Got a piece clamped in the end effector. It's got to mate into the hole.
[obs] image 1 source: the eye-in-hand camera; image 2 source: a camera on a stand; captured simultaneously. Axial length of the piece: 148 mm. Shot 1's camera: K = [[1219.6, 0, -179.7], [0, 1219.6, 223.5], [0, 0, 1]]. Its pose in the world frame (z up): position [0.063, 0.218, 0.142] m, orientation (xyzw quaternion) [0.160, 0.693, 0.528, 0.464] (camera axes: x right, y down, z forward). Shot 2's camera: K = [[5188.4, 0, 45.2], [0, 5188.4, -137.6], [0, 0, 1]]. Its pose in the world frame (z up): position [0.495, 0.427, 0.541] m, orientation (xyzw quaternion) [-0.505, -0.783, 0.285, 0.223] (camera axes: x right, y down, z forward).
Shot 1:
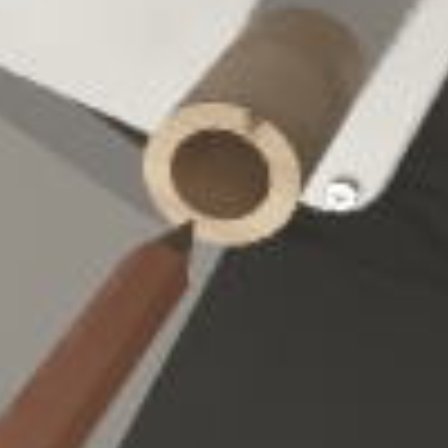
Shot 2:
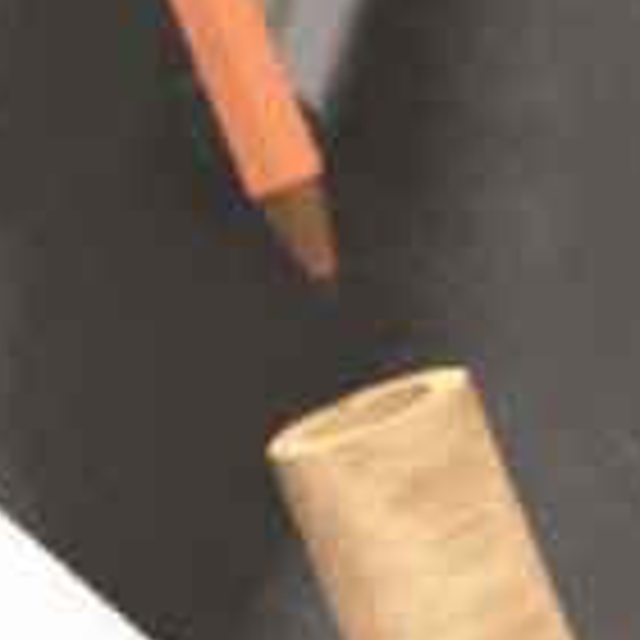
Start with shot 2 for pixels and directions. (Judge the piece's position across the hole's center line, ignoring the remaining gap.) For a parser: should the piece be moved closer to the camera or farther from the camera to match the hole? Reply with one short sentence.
It should be moved farther from the camera.
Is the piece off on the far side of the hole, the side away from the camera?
No
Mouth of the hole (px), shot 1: (219, 175)
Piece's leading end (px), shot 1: (192, 221)
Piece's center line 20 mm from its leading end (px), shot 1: (141, 292)
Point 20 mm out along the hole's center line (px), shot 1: (173, 238)
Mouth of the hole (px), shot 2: (367, 412)
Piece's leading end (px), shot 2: (336, 306)
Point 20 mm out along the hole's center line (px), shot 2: (296, 234)
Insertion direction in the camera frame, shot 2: [0.37, 0.93, 0.07]
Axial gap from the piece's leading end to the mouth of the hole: 1.2 cm
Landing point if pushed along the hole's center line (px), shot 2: (378, 410)
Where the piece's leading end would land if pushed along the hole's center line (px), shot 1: (218, 185)
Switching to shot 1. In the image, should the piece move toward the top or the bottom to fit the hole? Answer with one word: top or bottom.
top
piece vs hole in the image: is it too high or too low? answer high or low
low
